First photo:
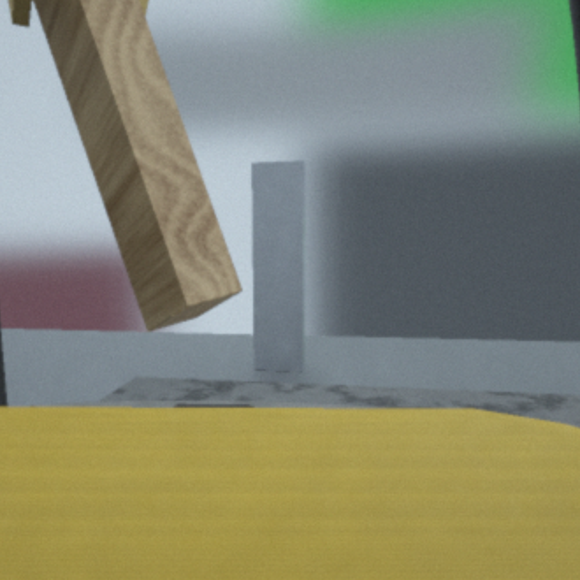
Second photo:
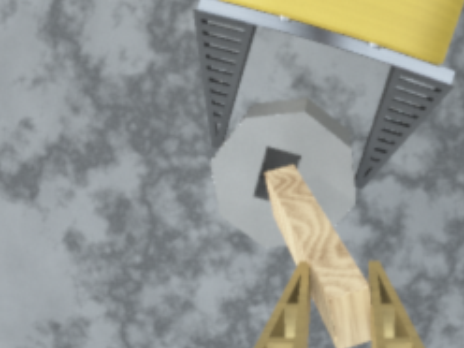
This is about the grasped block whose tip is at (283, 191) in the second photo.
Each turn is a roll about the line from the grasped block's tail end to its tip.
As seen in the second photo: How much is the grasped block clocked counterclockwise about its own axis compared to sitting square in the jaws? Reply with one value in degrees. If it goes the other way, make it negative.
7

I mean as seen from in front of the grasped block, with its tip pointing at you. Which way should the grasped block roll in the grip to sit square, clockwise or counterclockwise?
counterclockwise
